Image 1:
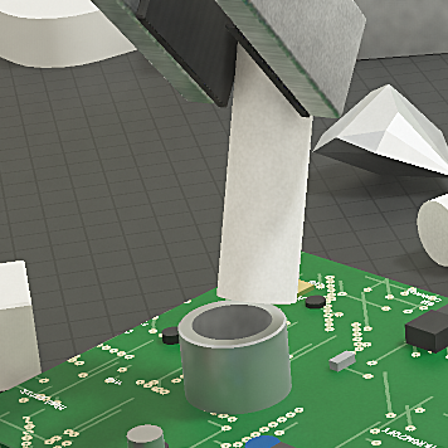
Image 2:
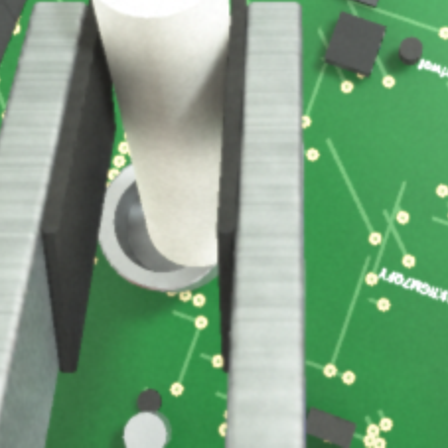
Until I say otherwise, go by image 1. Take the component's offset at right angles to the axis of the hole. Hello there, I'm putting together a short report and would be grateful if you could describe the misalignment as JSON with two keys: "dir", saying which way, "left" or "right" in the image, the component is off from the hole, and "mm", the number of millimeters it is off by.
{"dir": "right", "mm": 5.5}
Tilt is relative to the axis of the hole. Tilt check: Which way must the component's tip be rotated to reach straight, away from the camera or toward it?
The tip must be rotated 18° away from the camera.
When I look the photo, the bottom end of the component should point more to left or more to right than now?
right
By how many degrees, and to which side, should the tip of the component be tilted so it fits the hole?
10° to the right
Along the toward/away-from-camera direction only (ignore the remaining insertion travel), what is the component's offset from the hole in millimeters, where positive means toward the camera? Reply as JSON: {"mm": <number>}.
{"mm": 3.0}
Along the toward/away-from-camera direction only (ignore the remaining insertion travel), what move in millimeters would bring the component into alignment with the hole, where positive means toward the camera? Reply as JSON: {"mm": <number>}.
{"mm": -3.0}
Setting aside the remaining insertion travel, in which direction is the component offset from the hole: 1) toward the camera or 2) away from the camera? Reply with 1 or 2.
1
